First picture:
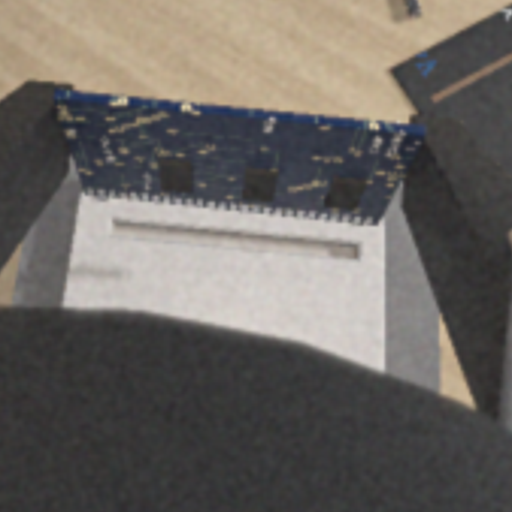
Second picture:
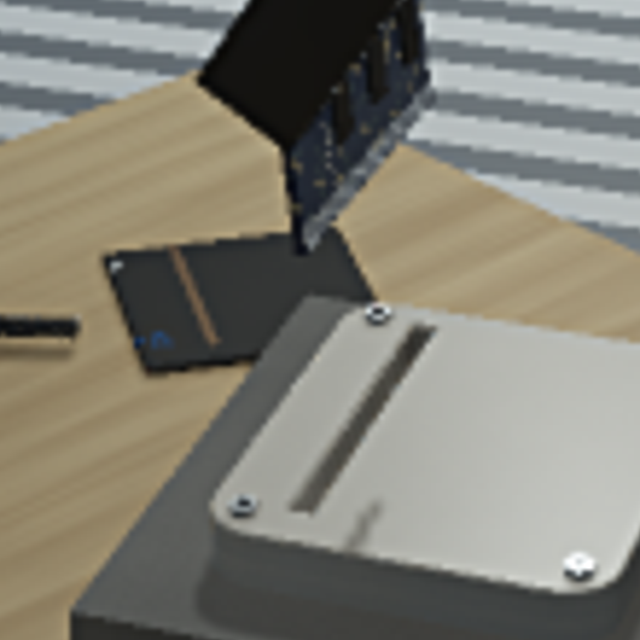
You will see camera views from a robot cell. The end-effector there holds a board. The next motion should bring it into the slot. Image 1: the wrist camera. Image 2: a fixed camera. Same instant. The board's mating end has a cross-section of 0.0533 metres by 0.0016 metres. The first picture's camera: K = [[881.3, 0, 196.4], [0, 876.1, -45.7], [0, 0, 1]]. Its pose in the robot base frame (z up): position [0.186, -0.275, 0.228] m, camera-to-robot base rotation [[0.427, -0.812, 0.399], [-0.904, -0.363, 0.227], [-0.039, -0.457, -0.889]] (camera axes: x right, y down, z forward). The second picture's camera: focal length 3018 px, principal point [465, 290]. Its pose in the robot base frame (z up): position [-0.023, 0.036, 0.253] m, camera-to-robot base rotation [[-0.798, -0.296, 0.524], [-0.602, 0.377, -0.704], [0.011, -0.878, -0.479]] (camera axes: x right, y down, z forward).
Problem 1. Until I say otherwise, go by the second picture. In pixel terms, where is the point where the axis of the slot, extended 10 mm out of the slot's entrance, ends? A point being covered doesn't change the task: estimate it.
[365, 354]

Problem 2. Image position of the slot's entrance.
[365, 413]

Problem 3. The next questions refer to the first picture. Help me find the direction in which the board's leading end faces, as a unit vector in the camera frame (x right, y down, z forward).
[0.01, 0.57, 0.82]

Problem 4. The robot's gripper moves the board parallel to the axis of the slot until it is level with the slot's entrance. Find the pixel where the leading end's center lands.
[231, 242]

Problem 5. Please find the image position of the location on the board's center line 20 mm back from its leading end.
[233, 166]

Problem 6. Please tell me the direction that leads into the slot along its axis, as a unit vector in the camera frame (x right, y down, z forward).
[0.04, 0.46, 0.89]

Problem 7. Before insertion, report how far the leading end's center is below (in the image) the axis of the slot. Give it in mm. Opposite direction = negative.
0.6

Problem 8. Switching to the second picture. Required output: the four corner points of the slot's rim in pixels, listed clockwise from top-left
[413, 324], [433, 328], [312, 511], [289, 507]

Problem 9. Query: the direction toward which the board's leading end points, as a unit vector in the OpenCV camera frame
[0.10, 0.90, 0.42]

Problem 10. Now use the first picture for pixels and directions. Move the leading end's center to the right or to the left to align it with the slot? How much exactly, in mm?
0.5 mm right

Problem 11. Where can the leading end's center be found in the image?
[230, 206]

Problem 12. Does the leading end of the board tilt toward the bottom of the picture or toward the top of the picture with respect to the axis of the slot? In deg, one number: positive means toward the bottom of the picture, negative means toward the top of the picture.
7

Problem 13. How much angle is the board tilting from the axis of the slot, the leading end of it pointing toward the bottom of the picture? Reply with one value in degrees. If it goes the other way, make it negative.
7

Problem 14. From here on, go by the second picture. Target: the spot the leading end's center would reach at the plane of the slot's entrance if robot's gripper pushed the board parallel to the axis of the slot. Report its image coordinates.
[369, 415]

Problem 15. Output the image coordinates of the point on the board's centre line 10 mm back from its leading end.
[359, 110]

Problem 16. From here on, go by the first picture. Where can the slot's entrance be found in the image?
[233, 239]

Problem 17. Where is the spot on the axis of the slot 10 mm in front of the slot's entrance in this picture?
[233, 231]

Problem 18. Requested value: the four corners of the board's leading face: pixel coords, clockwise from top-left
[90, 187], [373, 217], [373, 226], [88, 195]

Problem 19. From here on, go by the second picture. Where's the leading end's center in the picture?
[367, 176]

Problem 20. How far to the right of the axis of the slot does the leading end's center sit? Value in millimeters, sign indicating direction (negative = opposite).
0.5

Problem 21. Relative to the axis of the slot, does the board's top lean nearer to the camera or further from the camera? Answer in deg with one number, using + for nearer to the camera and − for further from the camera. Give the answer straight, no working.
-4
